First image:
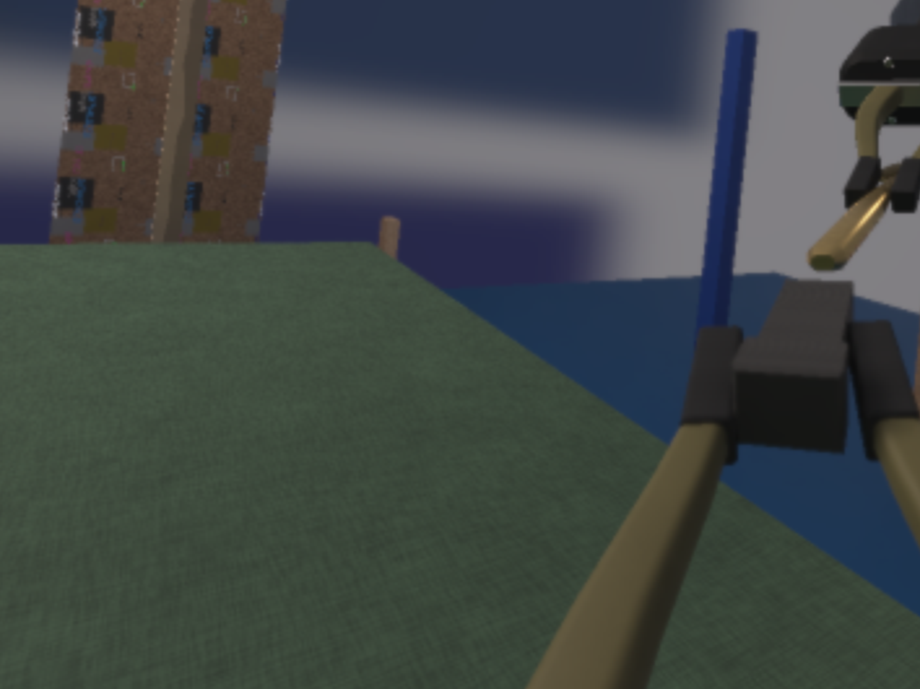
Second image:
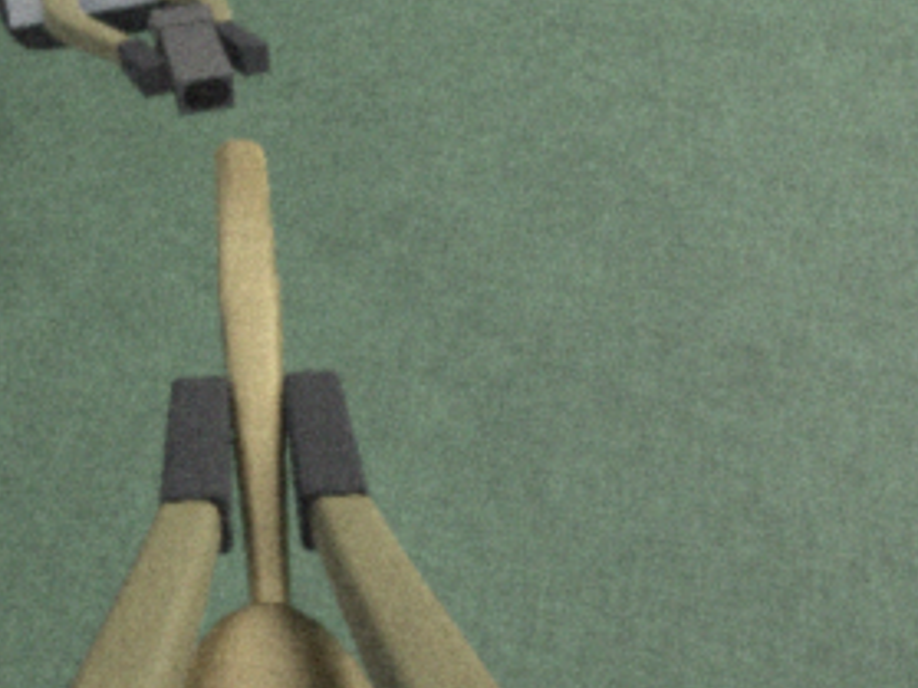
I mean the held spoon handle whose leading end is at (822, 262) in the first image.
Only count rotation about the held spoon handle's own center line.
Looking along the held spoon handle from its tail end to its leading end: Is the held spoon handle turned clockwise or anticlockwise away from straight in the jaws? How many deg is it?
9° clockwise

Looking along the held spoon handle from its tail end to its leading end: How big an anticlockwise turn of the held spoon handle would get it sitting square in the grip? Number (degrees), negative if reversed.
+9

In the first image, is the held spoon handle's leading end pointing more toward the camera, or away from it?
toward
